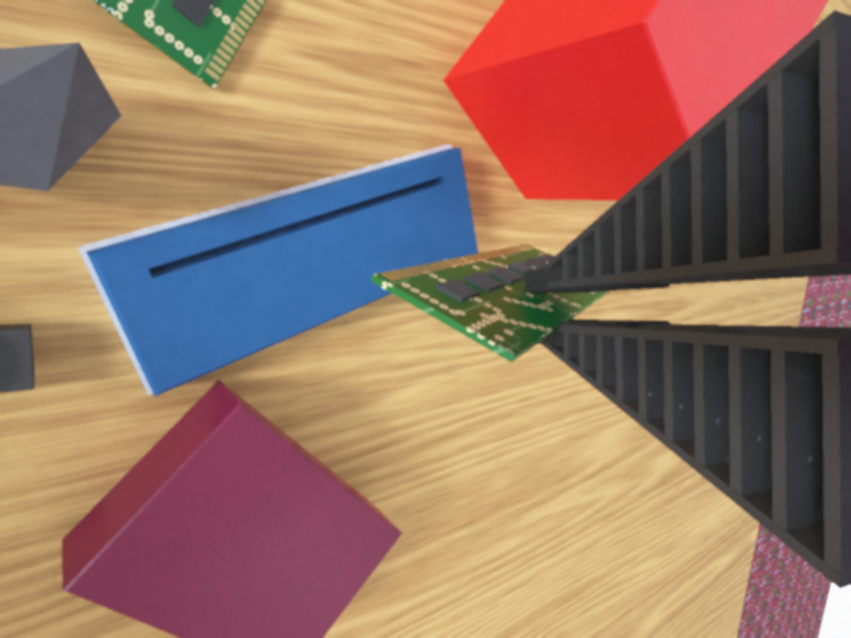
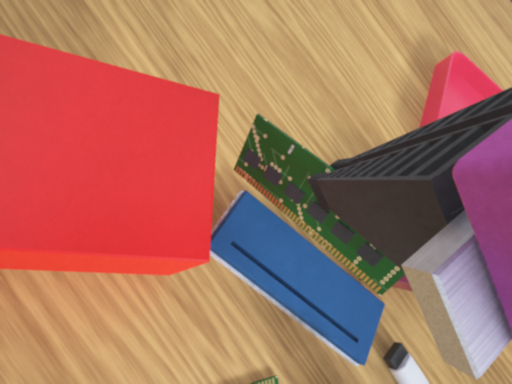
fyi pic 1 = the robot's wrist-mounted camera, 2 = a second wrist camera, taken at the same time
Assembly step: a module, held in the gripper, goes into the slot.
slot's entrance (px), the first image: (320, 219)
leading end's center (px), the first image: (468, 257)
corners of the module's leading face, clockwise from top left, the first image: (378, 272), (523, 243), (521, 248), (376, 279)
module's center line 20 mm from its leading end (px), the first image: (530, 288)
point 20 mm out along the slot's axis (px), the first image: (352, 222)
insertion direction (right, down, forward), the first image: [-0.58, -0.19, 0.79]
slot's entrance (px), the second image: (297, 293)
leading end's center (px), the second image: (299, 225)
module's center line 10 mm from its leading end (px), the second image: (309, 211)
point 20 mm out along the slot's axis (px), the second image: (318, 293)
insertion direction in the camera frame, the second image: [-0.40, 0.30, 0.87]
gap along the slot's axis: 28.1 mm
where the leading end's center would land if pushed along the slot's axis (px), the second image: (273, 235)
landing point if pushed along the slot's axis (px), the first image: (413, 248)
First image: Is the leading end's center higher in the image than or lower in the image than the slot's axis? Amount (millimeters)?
lower, 5.1 mm
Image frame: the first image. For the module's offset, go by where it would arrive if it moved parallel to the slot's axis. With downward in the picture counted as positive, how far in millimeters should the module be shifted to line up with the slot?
-5.1 mm
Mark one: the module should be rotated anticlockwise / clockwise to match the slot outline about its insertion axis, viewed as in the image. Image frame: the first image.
anticlockwise
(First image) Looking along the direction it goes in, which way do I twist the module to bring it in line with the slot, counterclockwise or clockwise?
Twist it 19.9° counterclockwise.
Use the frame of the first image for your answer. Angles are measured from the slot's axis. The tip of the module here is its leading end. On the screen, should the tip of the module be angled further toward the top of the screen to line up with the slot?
No
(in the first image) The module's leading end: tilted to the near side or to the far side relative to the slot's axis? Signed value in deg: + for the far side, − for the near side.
-26.1
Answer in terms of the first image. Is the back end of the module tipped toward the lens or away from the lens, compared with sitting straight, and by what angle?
Away from the lens, 26.1°
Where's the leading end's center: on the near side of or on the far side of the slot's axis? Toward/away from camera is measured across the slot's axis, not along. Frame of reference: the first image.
far side
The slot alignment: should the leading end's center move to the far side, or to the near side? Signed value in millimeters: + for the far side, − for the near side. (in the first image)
-34.0
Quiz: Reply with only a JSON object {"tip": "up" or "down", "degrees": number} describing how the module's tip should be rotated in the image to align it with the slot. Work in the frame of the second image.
{"tip": "up", "degrees": 30.0}
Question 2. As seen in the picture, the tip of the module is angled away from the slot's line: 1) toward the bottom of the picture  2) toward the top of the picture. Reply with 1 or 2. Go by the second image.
1
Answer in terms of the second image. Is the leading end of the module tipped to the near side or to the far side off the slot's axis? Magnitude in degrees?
near side, 7.6 degrees
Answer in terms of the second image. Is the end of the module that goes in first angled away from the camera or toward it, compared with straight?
toward
